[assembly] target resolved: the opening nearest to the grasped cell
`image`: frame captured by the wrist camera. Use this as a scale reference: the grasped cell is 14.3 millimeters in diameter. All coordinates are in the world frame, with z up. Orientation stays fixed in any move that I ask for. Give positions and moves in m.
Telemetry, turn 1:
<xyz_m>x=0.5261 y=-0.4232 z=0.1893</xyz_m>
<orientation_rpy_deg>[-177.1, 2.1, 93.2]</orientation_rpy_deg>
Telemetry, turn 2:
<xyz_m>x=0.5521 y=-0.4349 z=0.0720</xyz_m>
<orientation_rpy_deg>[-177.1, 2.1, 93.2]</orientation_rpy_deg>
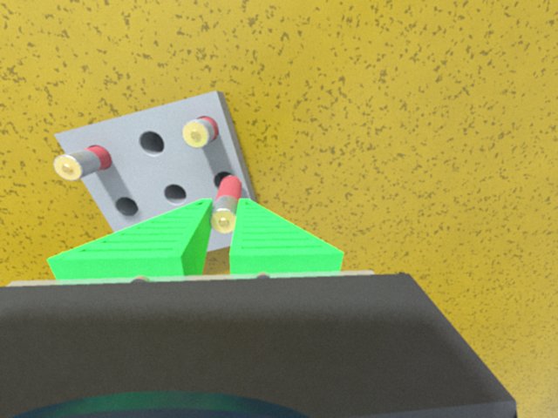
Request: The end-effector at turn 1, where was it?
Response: x=0.5261 y=-0.4232 z=0.1893
